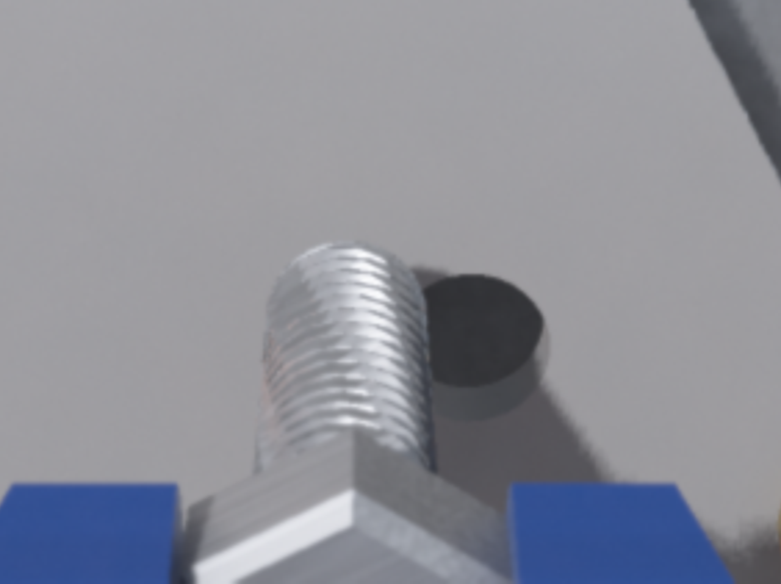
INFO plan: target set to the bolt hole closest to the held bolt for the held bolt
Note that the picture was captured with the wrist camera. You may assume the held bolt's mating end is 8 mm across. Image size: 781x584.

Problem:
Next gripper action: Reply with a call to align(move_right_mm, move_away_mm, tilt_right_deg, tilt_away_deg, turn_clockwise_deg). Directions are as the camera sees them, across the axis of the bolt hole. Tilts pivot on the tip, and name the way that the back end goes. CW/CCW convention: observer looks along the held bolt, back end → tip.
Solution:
align(6.2, 6.4, 0, 0, 0)
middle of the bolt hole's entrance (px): (470, 347)
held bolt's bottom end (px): (346, 311)
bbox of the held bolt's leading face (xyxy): [268, 238, 424, 384]
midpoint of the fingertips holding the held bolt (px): (344, 564)
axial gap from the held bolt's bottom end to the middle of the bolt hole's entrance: 0.80 cm
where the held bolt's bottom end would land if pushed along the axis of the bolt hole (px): (346, 239)
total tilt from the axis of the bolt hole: 0°
